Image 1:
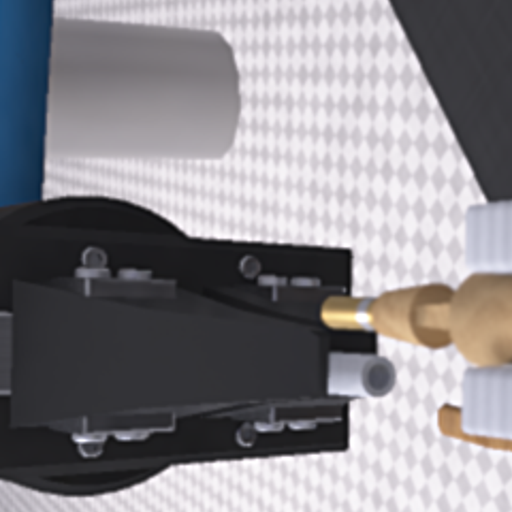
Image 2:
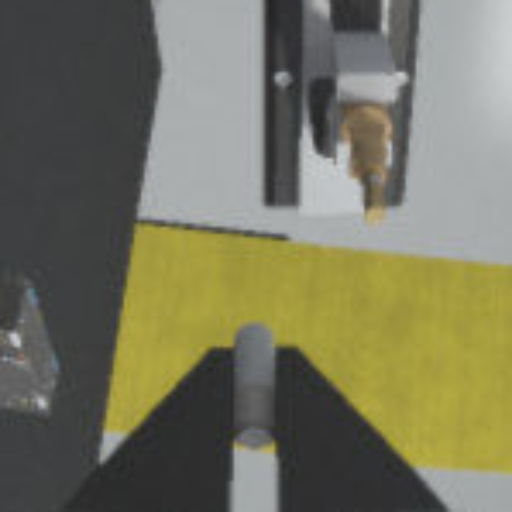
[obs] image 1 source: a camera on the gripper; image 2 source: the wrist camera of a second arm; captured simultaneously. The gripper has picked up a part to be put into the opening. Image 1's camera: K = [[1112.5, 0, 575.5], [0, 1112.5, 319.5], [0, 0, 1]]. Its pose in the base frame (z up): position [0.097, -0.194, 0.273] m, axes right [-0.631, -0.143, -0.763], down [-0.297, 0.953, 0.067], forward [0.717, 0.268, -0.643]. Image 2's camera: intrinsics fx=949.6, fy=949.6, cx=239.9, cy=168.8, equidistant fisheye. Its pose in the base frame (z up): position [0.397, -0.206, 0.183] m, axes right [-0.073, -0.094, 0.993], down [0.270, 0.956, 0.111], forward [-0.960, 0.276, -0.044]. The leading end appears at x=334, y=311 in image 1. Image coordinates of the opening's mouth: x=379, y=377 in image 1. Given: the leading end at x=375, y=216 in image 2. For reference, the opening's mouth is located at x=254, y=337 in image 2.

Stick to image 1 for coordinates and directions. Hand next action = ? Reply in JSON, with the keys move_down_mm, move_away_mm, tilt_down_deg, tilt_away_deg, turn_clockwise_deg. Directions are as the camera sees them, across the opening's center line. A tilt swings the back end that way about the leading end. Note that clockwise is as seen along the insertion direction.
{"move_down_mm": 9.3, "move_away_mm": 23.6, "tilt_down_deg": -1, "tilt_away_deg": 3, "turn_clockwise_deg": 0}
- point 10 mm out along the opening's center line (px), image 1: x=416, y=380
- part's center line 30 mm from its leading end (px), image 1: x=467, y=317
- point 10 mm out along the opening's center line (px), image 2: x=253, y=301
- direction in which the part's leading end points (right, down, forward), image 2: [-0.07, 0.52, -0.85]
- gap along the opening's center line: 22.2 mm
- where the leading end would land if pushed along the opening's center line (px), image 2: x=388, y=290
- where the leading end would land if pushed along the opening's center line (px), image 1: x=251, y=310

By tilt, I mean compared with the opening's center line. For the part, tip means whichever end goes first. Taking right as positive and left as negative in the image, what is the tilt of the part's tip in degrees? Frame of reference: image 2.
-3°

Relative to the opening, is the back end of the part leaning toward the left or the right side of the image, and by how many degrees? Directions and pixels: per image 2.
Toward the right side, 3 degrees

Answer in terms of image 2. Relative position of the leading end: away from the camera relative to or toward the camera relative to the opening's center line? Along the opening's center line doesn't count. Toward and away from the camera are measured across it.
toward
